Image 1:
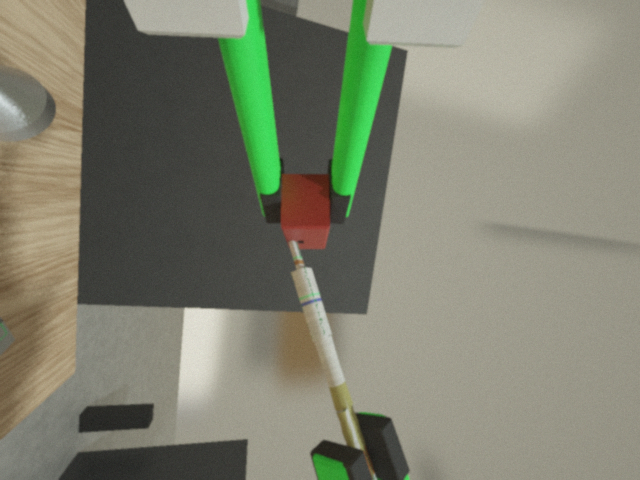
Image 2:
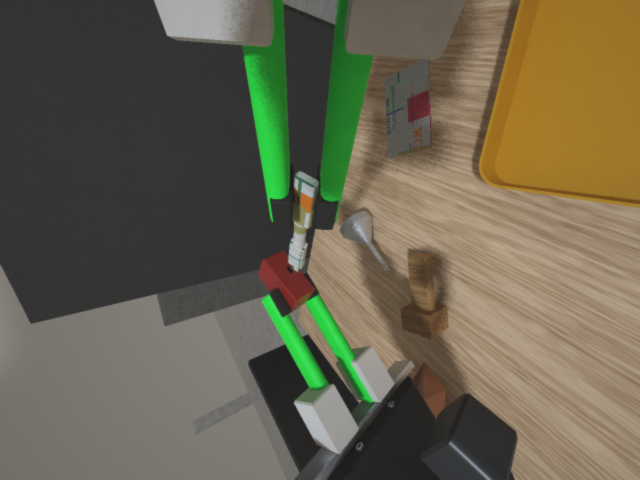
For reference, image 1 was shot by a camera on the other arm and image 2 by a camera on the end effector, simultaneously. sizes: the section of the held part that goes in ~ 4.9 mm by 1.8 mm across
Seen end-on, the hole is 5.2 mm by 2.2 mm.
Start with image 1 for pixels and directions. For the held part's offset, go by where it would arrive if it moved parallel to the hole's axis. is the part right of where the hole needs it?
no
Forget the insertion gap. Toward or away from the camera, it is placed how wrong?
Too much toward the camera
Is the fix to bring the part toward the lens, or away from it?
Away from the lens, 2 mm.
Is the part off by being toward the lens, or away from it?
Toward the lens, 2 mm.
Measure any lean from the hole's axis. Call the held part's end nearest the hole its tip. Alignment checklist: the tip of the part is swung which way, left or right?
left
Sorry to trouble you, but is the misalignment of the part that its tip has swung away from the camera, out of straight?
Yes
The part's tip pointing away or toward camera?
away
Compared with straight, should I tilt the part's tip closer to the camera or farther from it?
Closer to the camera.
